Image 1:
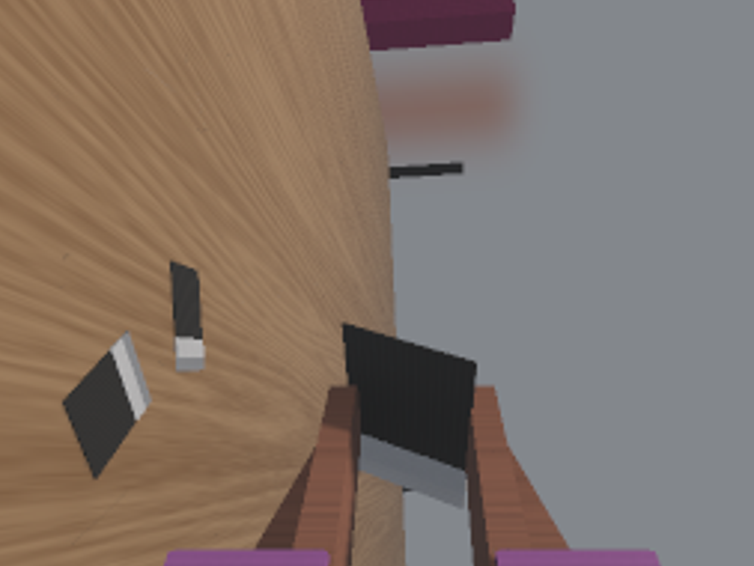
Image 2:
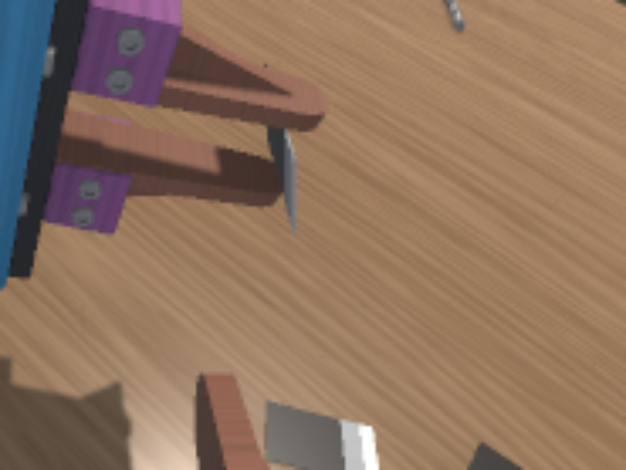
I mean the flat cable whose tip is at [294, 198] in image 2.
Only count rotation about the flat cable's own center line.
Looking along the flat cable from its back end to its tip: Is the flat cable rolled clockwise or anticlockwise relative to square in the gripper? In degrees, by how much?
Clockwise, 25.2°
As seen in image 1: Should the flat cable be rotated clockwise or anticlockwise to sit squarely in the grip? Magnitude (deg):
Anticlockwise, 25.2°
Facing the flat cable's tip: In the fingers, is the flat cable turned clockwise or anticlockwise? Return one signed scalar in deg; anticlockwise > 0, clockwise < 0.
25.2
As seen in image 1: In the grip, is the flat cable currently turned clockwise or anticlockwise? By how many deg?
Clockwise, 25.2°
